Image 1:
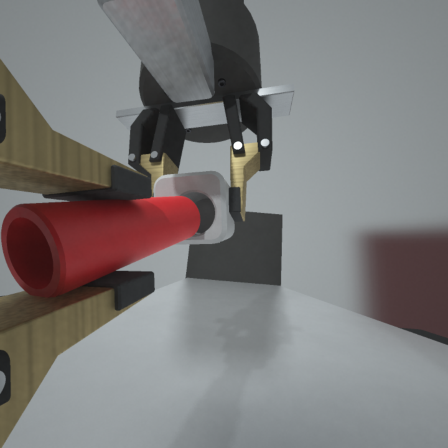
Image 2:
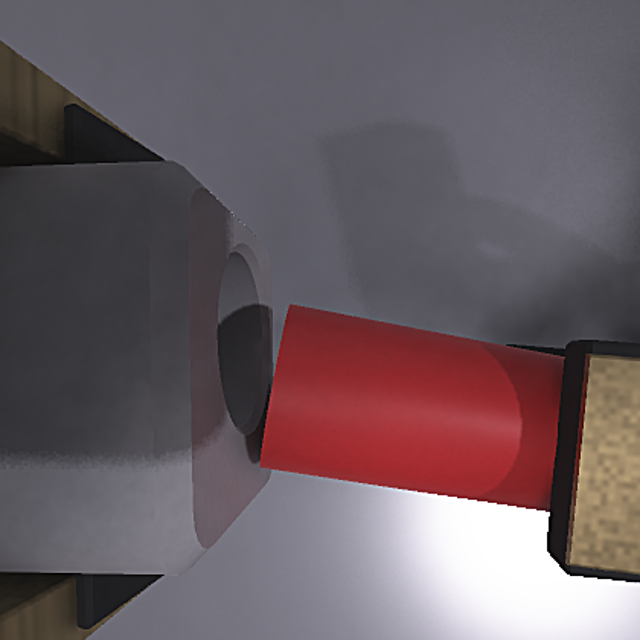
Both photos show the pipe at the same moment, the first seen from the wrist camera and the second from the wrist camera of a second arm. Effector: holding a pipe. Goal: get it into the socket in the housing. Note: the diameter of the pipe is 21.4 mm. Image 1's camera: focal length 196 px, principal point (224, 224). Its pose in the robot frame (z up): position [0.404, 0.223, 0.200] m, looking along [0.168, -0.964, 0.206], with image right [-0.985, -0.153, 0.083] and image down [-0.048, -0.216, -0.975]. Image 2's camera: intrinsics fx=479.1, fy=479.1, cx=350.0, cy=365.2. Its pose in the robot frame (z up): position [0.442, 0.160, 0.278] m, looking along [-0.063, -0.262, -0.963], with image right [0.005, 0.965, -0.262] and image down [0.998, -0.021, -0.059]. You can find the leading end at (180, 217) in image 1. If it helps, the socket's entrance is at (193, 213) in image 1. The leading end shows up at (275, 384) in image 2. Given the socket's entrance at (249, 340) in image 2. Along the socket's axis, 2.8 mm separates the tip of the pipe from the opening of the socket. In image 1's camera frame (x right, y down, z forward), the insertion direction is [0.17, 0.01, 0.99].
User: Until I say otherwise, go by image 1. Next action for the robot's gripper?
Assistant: Swing the pipe's back end 11.6° up in the image and 9.0° toward the camera, pivoting on its leading end. Move the pipe 3.3 mm up in the image and 5.2 mm toward the camera. Then slide it straight in.

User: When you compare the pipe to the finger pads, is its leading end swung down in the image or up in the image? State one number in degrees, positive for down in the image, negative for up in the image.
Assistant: -9.4

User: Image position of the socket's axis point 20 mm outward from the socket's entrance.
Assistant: (177, 209)

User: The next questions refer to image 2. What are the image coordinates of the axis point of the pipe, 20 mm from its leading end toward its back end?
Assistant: (423, 410)

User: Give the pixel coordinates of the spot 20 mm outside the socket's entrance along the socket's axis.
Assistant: (409, 338)

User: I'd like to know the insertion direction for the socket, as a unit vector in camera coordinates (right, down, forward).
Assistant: [-1.00, 0.01, 0.06]

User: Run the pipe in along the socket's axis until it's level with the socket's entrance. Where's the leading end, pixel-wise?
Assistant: (254, 385)

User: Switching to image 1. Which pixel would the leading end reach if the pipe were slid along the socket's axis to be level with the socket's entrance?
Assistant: (182, 218)

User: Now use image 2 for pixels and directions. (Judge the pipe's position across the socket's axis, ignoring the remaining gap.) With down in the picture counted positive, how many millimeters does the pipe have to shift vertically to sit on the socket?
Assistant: -5.7 mm

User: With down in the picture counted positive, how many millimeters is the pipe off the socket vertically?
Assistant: 5.7 mm
